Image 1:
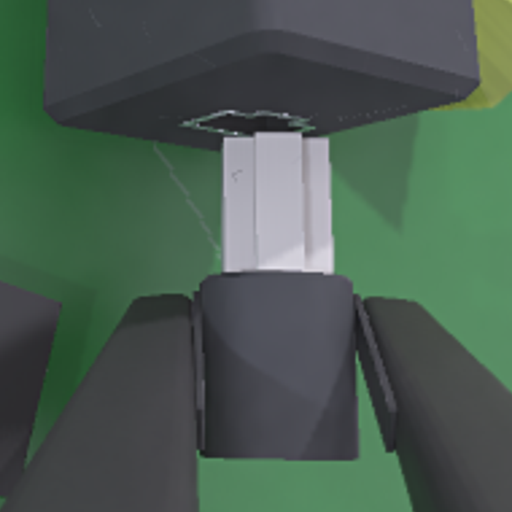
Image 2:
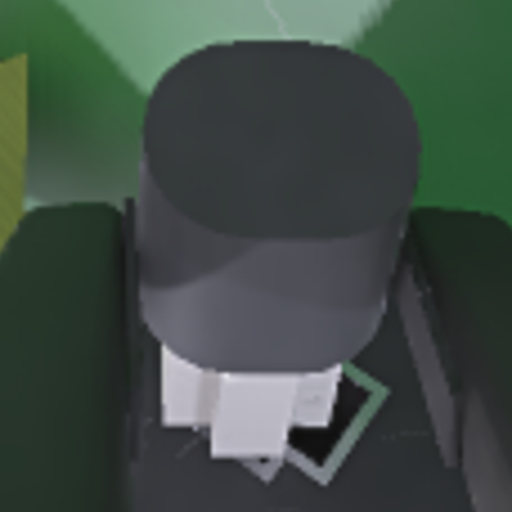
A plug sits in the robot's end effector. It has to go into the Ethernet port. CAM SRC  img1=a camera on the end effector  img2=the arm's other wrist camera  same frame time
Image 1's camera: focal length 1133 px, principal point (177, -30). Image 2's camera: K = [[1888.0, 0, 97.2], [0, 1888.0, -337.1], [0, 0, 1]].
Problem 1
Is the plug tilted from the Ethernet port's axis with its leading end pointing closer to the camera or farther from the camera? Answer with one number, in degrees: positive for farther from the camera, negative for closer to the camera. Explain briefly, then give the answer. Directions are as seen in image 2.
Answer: If it were straight, the plug would be seen about 25° from end-on
It's seen about 25° from end-on
Its back end leans 25 - 25 = 0°
=> 0
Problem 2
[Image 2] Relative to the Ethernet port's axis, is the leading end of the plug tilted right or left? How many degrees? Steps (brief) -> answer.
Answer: Leading end at (242, 380)
30 mm back along its center line: (277, 162)
If it were straight, that would be at (271, 158)
The difference has a component of 6.6 px right
At about 16.63 px/mm, that's 6.6 / 16.63 = 0.4 mm
Its back end leans asin(0.4 / 30) = 1° that way, so its leading end points left
=> 1 degree left
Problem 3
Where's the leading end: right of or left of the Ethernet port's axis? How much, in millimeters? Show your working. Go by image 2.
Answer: Leading end at (242, 380), Ethernet port at (277, 381)
Gap along the axis ≈ 2.1 mm
Pushed straight in, it lands at (241, 393)
Its miss has a component of 34.4 px left
Scale that way ≈ 13.89 px/mm
Offset = 34.4 / 13.89 = 2.5 mm
=> 2.5 mm left
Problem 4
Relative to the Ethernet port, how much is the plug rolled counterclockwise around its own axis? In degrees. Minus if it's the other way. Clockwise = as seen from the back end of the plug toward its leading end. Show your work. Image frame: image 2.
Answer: Across its leading end, its midline runs from (162, 379) to (323, 381)
Matched to the Ethernet port, that would run from (177, 333) to (310, 429)
So it's rolled about 37° counterclockwise
=> 37
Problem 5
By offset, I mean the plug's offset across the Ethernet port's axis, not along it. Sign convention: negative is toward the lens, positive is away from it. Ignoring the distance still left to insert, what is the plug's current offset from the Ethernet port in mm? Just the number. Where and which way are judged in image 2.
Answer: -1.5
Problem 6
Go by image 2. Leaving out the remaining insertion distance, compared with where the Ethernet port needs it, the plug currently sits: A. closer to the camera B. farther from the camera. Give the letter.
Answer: A
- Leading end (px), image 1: (273, 142)
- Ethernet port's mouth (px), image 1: (248, 126)
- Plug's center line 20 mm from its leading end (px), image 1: (277, 326)
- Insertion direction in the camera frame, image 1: [0.00, -0.93, 0.36]
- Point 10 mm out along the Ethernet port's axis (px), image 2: (287, 316)
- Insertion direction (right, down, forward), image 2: [0.00, 0.72, 0.70]
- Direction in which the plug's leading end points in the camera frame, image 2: [-0.02, 0.71, 0.70]
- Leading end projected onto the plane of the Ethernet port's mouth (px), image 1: (273, 124)
